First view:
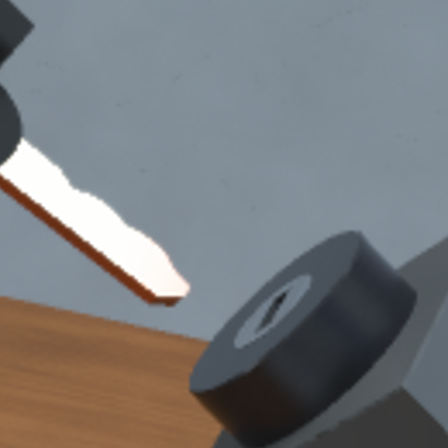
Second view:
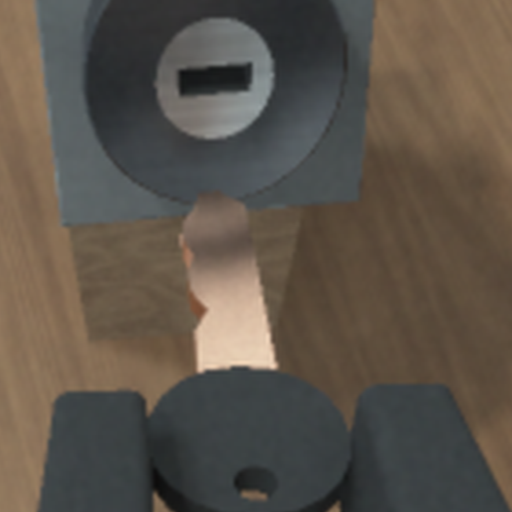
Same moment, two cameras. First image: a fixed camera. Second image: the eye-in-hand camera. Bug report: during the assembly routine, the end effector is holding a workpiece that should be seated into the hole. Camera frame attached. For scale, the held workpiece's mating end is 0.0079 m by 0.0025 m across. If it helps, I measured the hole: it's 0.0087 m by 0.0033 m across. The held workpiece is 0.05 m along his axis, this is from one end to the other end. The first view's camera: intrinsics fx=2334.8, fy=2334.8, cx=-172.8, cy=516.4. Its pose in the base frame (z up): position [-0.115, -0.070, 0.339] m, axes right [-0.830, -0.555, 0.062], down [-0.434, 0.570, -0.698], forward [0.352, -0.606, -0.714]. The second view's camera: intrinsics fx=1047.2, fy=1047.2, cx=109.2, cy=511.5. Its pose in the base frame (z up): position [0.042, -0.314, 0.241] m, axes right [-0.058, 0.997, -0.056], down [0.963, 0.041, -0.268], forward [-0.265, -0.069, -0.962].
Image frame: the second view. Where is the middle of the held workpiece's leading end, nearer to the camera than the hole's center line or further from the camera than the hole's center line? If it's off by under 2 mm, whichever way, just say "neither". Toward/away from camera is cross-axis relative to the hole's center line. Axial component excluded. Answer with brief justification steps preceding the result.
The second view: tip at (208, 200), hole at (214, 80)
The first view: tip at (181, 296), hole at (272, 311)
Let g be the gap along the axis, d the offset away from the second view's camera, and s the offset to the right in the second view
s ≈ -4.1 mm
In the second view it looks 12.4 mm out along the axis: 0.33 g + 0.94 d + 0.04 s = 12.4
In the first view it looks 10.2 mm out along the axis: 0.97 g + 0.1 d - 0.21 s = 10.2
Solving: g = 8.6 mm, d = 10.4 mm
Answer: Further
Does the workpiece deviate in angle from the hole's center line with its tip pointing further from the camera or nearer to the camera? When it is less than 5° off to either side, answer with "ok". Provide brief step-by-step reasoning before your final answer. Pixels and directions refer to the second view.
If it were straight, the workpiece would be seen about 25° from end-on
It's seen about 35° from end-on
Its tail end leans 35 - 25 = 10° further from the camera, so its tip points nearer to the camera
Answer: Nearer
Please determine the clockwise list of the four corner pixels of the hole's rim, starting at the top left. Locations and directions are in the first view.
(274, 298), (291, 288), (270, 323), (253, 334)
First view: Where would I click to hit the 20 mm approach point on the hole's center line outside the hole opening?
(172, 207)
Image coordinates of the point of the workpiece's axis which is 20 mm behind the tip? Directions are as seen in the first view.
(68, 208)
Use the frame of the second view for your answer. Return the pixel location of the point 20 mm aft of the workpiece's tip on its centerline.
(225, 309)
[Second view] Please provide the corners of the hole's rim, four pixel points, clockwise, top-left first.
(177, 69), (251, 62), (251, 91), (178, 97)
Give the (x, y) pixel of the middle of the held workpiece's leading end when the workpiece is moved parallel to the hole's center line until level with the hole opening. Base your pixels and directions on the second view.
(201, 171)
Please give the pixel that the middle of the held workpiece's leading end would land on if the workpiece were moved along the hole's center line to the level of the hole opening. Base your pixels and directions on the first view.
(222, 339)
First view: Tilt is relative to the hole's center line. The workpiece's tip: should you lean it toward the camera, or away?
away
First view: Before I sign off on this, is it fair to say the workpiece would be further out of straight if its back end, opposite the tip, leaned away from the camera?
Yes
